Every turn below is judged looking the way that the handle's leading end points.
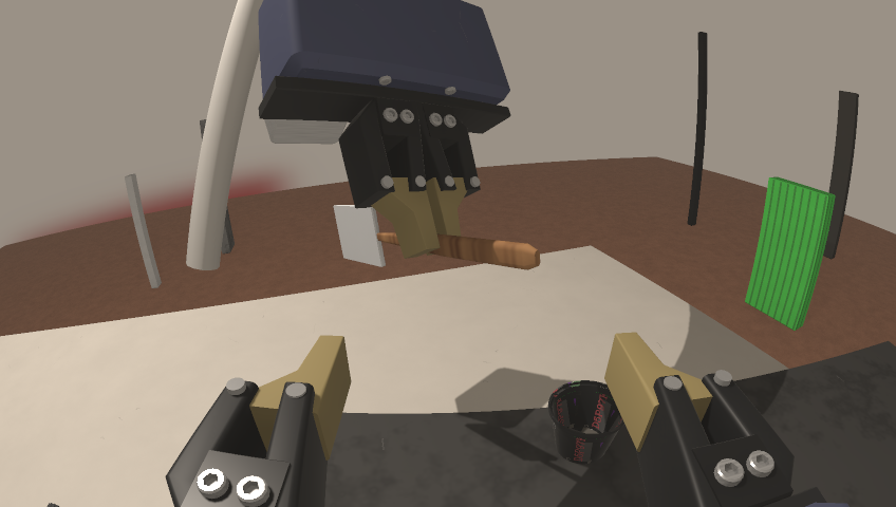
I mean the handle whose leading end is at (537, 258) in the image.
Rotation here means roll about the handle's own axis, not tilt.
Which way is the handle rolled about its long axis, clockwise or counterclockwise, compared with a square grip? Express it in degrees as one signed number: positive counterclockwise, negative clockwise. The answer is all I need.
-10
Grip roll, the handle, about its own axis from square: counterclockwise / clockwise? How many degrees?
10 deg clockwise
